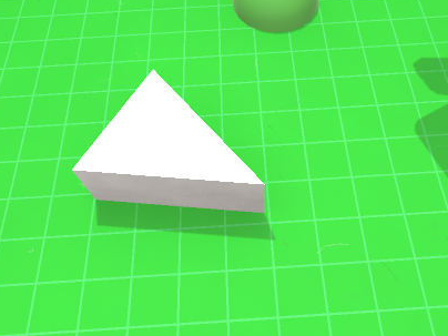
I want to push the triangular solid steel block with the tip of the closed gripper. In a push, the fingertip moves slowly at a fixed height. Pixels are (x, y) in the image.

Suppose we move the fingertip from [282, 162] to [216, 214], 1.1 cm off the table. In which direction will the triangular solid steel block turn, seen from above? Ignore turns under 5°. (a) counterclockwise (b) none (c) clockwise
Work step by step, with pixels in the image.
In the image, it goes mostly left.
The center of mass is at [168, 154]. Projected to the push's height, it's at [170, 159].
The push's line passes below the center of mass.
Pushing left, below the center of mass, turns it clockwise.
Answer: c
